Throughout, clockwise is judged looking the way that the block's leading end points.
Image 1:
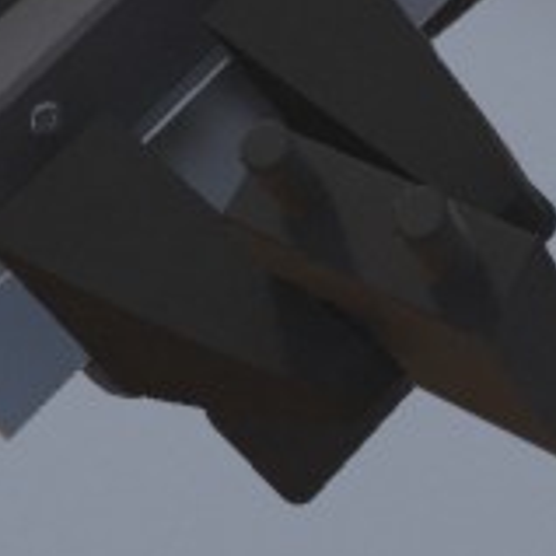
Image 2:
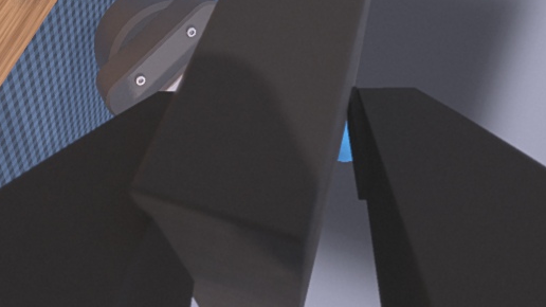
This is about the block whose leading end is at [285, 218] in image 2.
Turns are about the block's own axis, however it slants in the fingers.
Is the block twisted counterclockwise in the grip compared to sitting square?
no
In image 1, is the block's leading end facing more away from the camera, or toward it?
toward
